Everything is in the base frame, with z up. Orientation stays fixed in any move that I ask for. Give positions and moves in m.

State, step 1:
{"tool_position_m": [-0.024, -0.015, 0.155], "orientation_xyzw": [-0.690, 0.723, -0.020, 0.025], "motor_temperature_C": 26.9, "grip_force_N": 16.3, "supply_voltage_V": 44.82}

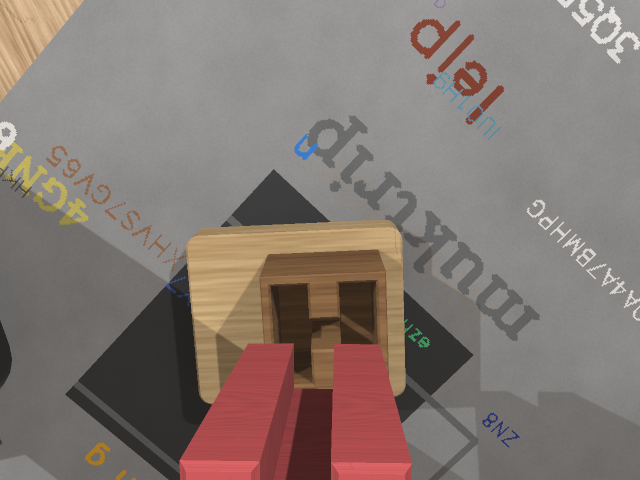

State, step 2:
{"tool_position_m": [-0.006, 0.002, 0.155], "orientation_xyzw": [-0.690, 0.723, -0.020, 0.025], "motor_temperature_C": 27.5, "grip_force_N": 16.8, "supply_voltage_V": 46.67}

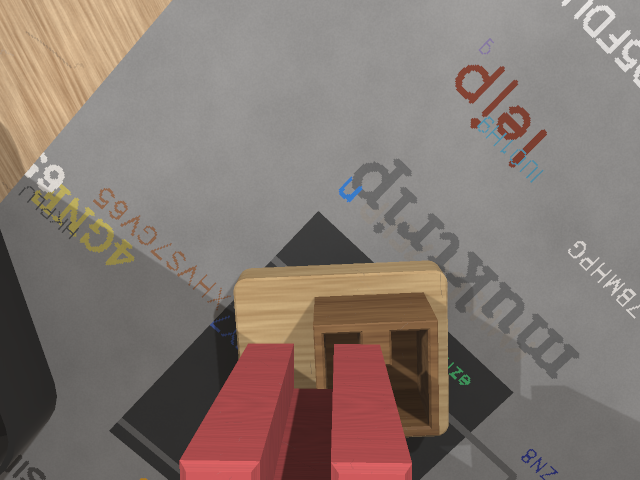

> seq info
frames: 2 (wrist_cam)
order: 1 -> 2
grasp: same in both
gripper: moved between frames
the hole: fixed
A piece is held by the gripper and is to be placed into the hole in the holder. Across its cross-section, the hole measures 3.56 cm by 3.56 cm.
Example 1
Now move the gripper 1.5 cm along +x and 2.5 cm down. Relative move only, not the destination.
[0.015, 0.000, -0.025]
